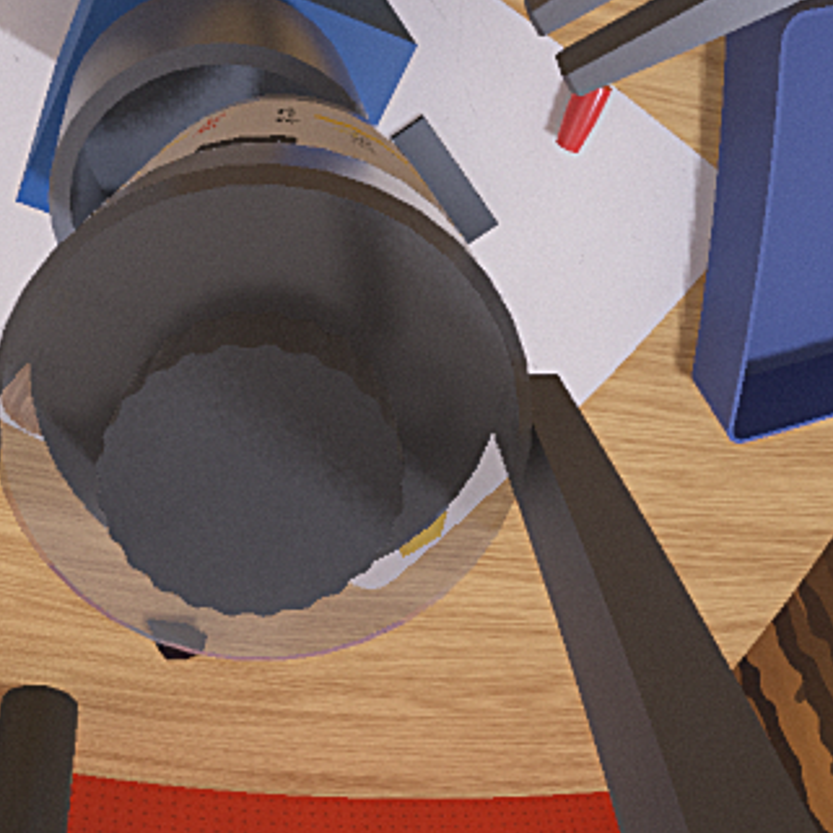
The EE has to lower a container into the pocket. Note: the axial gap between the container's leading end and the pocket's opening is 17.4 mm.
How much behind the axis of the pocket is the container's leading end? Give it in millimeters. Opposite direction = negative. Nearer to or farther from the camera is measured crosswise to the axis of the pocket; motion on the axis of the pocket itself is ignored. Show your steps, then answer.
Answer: Leading end at [281, 244], pocket at [218, 204]
Gap along the axis ≈ 17.4 mm
Pushed straight in, it lands at [274, 205]
Its miss has a component of 9.6 px away from the viewer
Scale that way ≈ 3.86 px/mm
Offset = 9.6 / 3.86 = 2.5 mm
=> 2.5
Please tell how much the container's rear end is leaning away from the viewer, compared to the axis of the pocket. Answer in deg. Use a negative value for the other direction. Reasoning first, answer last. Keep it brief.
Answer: Leading end at [281, 244]
50 mm back along its center line: [273, 310]
If it were straight, that would be at [307, 391]
The difference has a component of 75.5 px toward the viewer
At about 4.7 px/mm, that's 75.5 / 4.7 = 16.1 mm
Its rear end leans asin(16.1 / 50) = 19° that way, so its leading end points away from the viewer
=> -19
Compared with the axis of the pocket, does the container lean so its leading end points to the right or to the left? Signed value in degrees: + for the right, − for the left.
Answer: 5
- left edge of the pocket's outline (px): [72, 223]
